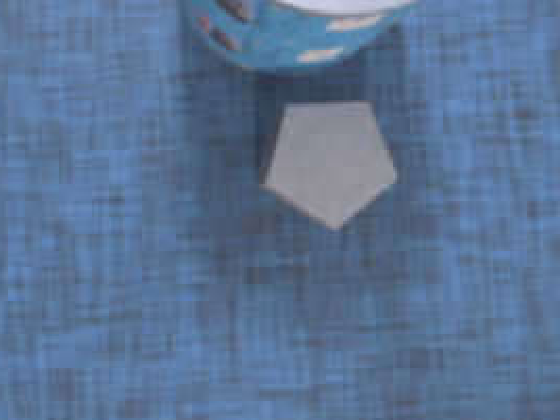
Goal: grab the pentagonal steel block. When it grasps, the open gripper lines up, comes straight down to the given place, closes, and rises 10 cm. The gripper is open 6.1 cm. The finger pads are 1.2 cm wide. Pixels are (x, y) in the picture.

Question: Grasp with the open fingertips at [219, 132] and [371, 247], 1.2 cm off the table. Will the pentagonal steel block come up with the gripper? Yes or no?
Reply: Yes
